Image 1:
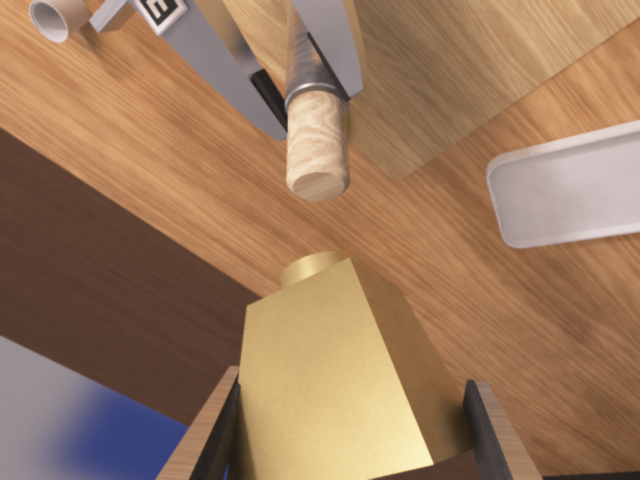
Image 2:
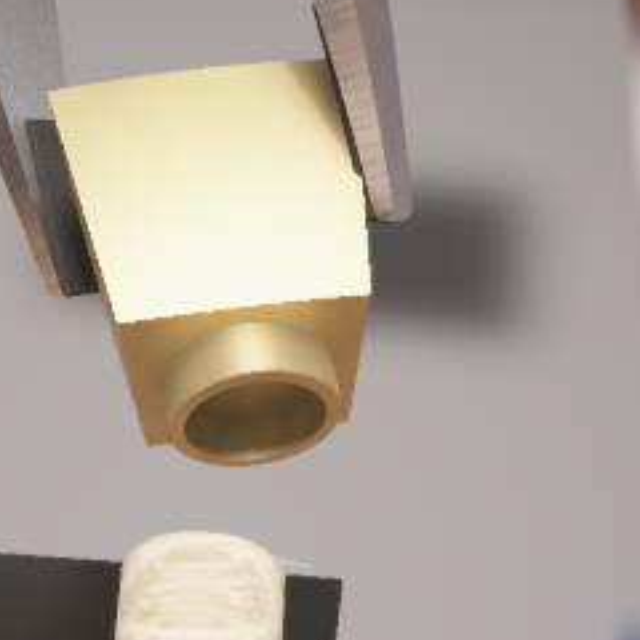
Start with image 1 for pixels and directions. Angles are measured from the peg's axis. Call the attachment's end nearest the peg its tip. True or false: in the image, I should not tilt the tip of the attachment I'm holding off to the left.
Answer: True

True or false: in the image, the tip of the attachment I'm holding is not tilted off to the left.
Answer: False

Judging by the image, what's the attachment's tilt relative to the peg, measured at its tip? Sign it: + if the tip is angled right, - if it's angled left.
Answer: -11°

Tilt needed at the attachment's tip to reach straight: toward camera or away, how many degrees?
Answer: Toward, 3°

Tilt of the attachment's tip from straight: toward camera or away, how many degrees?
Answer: Away, 3°

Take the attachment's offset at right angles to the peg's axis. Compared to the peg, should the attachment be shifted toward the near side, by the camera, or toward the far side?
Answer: Toward the near side, 11.6 mm.

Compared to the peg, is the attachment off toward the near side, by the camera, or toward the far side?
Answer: Toward the far side, 11.6 mm.

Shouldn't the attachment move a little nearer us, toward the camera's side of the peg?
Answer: Yes
